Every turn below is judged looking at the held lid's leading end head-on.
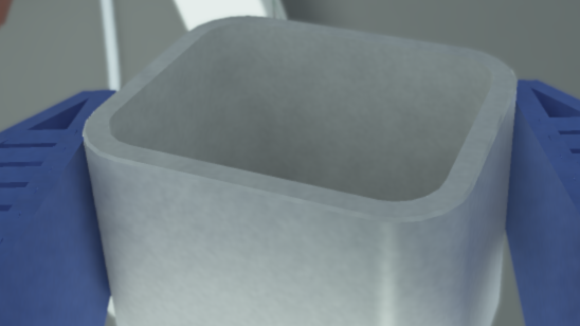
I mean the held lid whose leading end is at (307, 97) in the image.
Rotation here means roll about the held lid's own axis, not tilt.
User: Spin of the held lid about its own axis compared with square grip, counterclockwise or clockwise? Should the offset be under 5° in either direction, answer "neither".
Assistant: Clockwise
